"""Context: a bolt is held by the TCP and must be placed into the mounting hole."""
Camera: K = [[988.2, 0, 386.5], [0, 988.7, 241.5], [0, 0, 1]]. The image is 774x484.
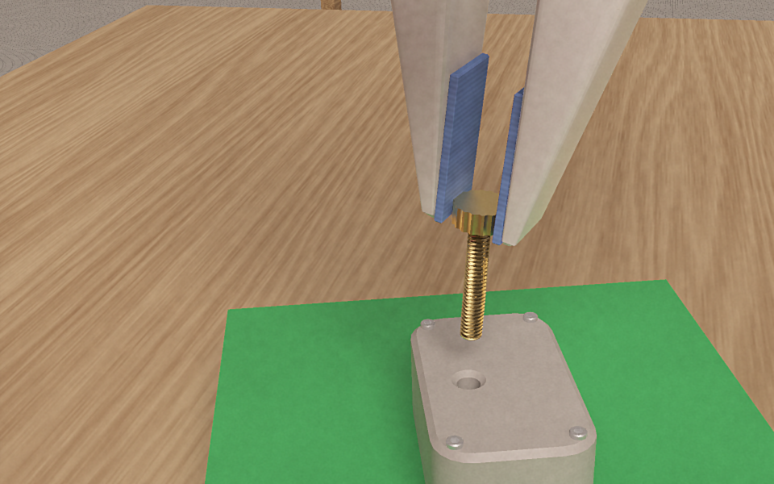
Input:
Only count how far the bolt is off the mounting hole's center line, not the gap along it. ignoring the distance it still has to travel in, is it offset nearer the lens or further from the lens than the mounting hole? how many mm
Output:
further from the lens, 4 mm

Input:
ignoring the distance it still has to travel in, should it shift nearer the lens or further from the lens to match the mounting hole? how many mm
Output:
nearer the lens, 4 mm

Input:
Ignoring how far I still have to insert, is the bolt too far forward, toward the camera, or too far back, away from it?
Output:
It's too far back.

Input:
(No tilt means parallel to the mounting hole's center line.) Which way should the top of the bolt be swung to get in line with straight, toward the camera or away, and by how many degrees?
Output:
Away from the camera, 2°

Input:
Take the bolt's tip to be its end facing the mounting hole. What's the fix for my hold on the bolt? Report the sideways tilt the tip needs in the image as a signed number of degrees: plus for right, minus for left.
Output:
4°
